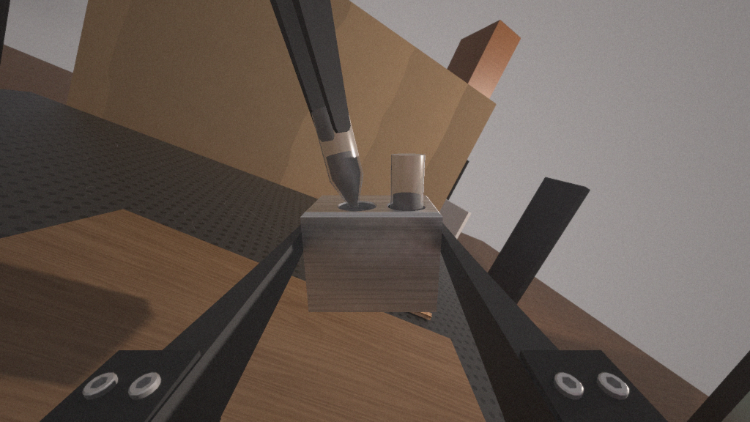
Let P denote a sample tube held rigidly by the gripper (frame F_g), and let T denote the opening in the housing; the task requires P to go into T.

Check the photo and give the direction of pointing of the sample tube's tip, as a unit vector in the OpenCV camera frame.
[0.23, 0.96, 0.17]
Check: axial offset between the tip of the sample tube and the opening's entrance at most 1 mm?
Yes
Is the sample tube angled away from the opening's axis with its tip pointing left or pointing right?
Right
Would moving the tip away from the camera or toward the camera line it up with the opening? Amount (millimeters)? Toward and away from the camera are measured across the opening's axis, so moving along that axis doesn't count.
Away, 6.1 mm
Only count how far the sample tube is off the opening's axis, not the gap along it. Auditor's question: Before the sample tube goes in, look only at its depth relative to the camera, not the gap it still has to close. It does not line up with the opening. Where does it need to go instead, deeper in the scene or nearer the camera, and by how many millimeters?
Deeper in the scene, 6.1 mm
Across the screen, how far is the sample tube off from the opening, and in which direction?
1.5 mm to the left
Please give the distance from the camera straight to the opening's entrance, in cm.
13.5 cm
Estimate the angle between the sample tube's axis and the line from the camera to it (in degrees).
83°
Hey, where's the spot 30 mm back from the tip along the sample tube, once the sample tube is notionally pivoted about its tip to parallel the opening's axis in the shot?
(352, 144)
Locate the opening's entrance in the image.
(357, 205)
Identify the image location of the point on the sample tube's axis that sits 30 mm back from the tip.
(338, 146)
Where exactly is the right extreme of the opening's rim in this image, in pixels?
(375, 205)
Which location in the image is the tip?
(354, 207)
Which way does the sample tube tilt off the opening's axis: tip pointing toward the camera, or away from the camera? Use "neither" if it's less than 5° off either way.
Toward
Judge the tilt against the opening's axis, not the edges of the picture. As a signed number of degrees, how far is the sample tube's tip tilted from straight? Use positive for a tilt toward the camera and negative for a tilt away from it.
+7°
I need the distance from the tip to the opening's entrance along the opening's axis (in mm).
0.6 mm
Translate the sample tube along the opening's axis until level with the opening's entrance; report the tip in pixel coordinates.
(354, 208)
